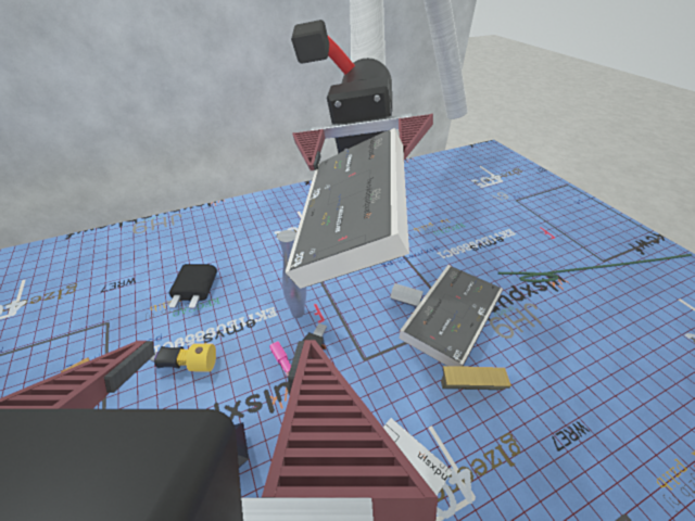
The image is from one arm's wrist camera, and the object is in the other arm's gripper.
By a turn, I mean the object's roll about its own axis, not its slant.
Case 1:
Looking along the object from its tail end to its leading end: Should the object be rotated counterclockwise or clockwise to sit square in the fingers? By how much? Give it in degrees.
Counterclockwise, 19°
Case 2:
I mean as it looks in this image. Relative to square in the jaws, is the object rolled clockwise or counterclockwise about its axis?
Counterclockwise
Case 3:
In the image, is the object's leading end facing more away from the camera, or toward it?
Toward
